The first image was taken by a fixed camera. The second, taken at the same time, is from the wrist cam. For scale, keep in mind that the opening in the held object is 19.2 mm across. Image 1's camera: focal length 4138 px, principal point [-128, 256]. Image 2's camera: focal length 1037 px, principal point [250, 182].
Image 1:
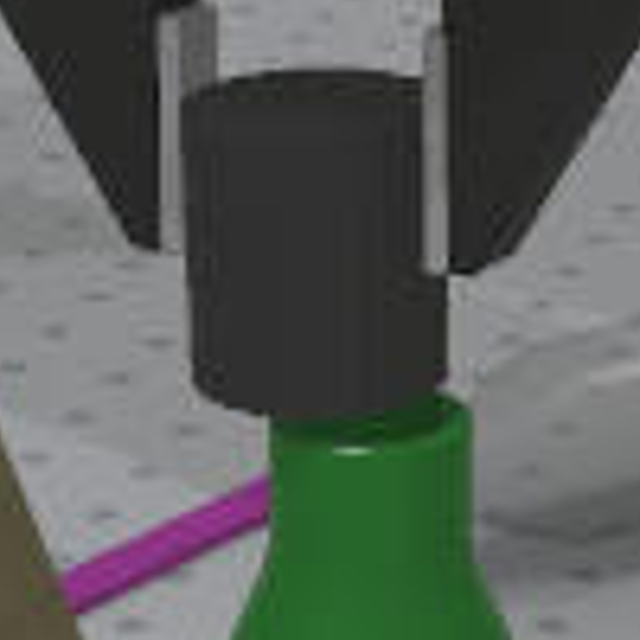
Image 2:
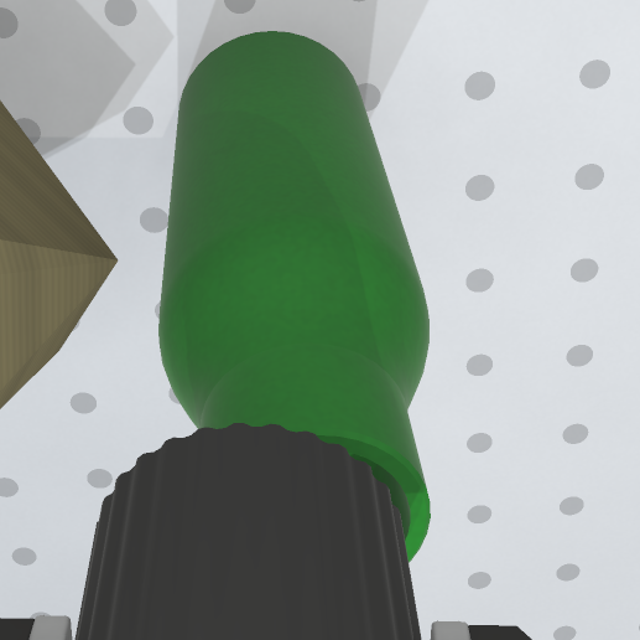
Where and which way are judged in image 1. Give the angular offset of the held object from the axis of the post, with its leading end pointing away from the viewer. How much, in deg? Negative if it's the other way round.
-0.8
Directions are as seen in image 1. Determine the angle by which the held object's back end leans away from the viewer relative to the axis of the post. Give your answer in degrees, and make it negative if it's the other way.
0.8
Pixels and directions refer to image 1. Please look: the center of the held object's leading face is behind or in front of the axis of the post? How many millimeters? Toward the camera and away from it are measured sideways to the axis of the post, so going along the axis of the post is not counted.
behind, 2.7 mm
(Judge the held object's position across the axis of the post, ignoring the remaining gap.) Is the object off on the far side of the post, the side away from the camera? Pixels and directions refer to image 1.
Yes
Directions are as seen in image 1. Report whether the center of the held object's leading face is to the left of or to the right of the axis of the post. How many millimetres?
left, 4.5 mm
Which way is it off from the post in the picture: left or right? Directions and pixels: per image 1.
Left
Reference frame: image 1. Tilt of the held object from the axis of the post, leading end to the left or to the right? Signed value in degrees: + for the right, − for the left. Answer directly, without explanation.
1.6
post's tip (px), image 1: [370, 413]
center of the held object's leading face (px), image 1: [320, 375]
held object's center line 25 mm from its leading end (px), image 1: [310, 113]
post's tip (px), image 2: [314, 523]
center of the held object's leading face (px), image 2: [249, 544]
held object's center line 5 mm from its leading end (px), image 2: [249, 596]
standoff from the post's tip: 2.7 mm
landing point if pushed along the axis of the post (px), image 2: [248, 518]
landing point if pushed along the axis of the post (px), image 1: [320, 403]
